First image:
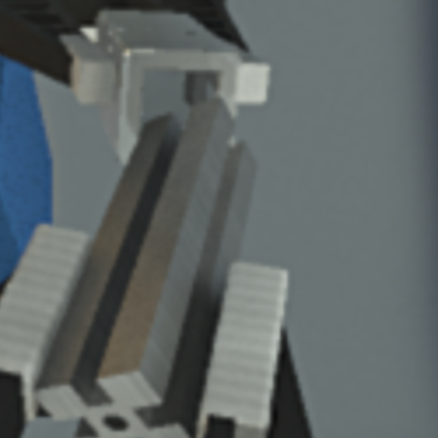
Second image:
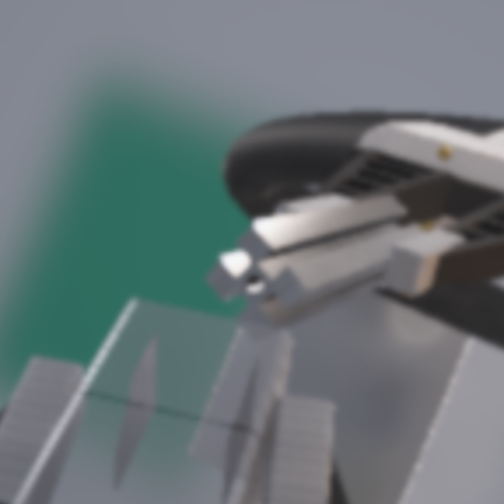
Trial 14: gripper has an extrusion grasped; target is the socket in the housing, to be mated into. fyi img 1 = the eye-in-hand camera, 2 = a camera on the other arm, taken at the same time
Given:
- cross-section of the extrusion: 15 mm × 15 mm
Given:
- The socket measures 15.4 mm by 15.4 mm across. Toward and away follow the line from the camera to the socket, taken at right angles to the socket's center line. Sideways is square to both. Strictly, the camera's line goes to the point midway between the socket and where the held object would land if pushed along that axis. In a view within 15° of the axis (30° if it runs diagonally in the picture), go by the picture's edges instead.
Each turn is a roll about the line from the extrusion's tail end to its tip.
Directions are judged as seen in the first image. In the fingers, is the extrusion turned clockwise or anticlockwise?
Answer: Anticlockwise
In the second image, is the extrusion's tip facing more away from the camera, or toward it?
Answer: Toward
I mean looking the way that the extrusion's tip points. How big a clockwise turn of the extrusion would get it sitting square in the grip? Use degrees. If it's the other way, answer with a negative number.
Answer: 31
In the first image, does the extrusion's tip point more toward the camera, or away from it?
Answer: Away
